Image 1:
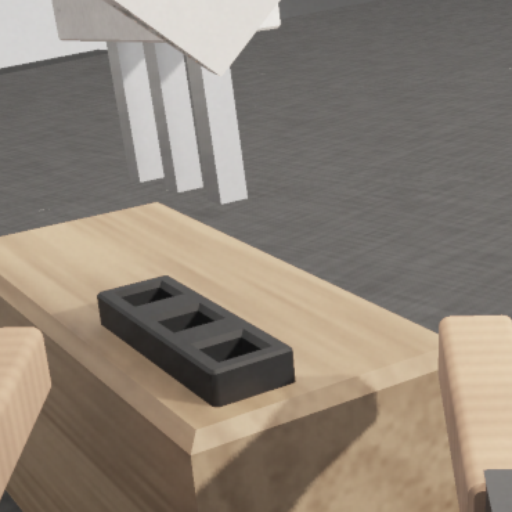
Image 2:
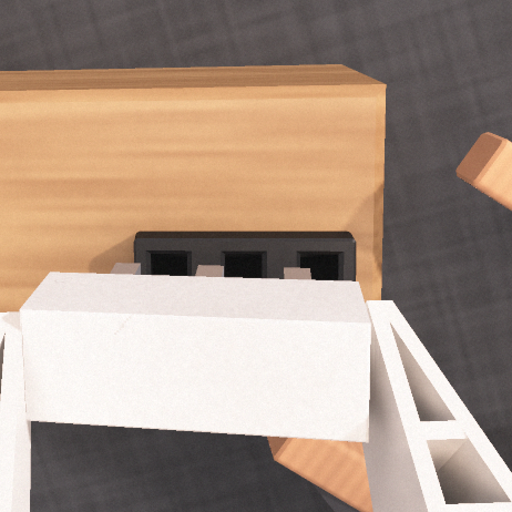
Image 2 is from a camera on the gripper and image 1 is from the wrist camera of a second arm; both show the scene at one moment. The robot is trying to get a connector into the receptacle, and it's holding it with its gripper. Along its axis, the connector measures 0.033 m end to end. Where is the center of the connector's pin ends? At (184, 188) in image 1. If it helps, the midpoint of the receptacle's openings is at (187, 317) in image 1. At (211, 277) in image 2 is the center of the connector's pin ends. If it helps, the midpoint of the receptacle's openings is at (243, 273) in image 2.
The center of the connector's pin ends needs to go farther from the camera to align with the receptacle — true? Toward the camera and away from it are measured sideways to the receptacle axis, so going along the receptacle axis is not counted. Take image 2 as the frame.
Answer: yes
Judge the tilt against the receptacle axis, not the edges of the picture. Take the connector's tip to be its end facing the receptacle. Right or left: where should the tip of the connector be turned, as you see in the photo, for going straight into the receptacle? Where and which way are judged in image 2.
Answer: left
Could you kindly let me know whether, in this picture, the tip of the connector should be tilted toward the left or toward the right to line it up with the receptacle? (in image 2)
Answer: The tip should be tilted toward the left.
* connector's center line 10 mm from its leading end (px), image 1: (172, 110)
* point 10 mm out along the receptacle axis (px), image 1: (178, 243)
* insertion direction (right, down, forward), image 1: [0.06, 0.91, 0.41]
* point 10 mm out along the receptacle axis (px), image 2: (246, 293)
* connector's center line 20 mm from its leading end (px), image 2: (199, 329)
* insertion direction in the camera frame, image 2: [0.11, -0.16, 0.98]
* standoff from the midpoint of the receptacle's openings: 15.3 mm
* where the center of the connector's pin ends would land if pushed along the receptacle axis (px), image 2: (210, 247)
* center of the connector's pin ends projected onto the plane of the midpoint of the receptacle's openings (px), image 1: (197, 298)
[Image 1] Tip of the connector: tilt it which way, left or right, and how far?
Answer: 2° to the left
